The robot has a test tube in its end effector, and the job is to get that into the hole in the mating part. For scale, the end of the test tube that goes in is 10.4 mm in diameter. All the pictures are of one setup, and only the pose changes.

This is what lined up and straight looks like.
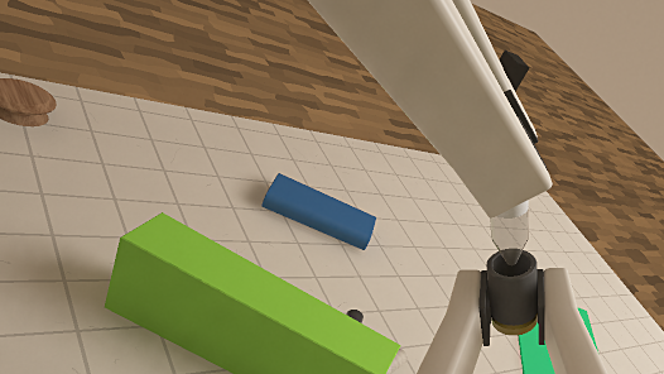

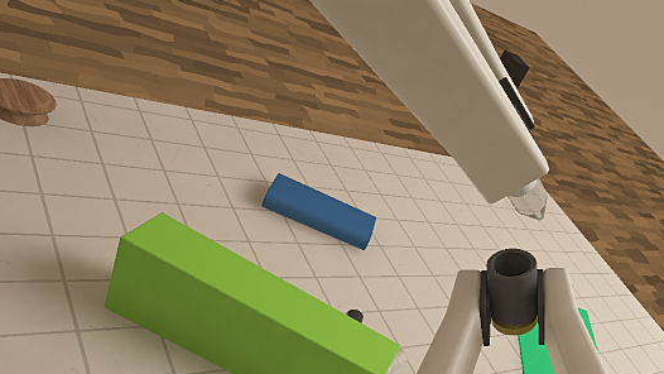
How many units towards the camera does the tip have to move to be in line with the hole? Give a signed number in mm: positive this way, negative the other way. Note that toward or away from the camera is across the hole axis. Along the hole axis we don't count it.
18.3
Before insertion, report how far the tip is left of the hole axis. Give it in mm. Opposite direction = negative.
-8.8
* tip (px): (540, 216)
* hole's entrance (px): (511, 263)

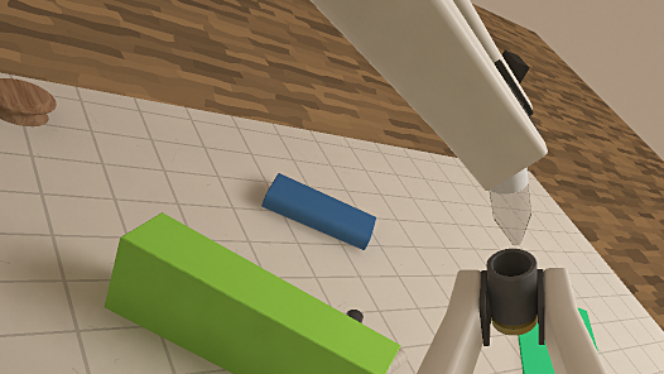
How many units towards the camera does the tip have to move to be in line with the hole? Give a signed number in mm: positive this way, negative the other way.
0.3
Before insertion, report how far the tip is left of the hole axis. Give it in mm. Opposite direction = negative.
-1.7
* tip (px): (516, 242)
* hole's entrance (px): (511, 263)

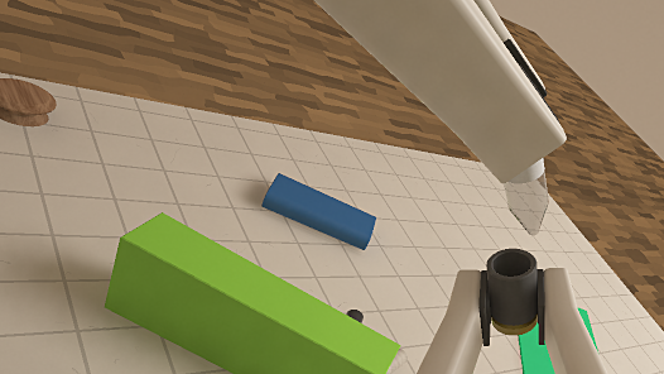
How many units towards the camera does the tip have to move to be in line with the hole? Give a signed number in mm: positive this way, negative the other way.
-4.4
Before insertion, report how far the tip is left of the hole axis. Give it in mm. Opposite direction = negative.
-6.3
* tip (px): (533, 232)
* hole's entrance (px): (511, 263)

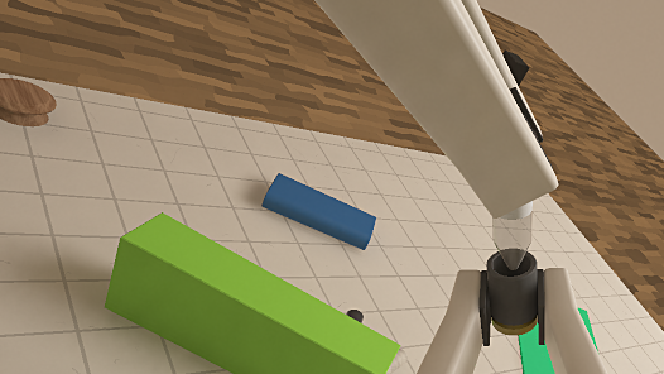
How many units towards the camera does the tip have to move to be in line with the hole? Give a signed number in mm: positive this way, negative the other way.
-4.3
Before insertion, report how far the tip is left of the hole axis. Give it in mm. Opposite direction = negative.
-0.4
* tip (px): (513, 267)
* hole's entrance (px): (511, 263)

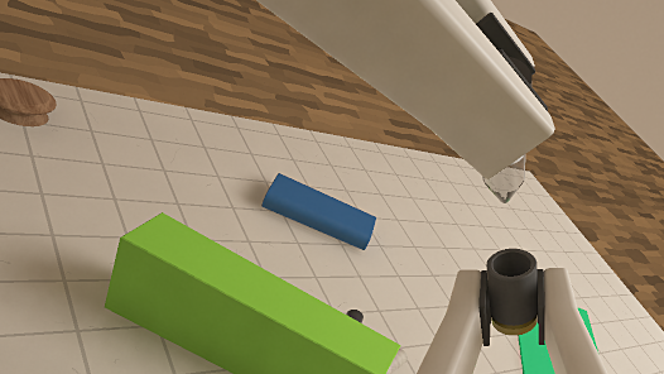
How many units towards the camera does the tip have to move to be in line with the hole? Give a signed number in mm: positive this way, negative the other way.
-2.3
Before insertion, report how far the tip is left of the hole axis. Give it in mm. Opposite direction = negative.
0.9
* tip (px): (504, 199)
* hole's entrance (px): (511, 263)

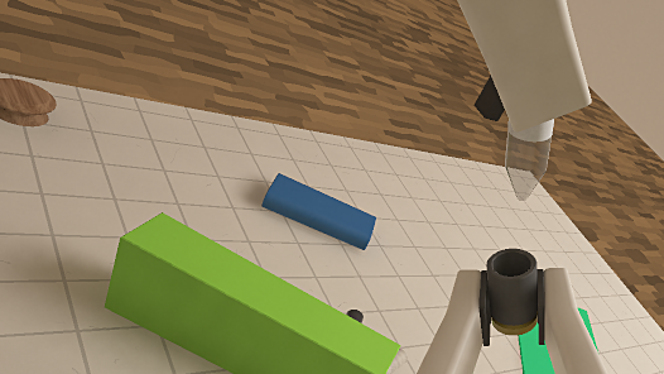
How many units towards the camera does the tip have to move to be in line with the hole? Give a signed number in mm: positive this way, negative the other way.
-2.0
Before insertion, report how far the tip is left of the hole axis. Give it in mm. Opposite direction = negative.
-3.6
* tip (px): (521, 198)
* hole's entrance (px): (511, 263)
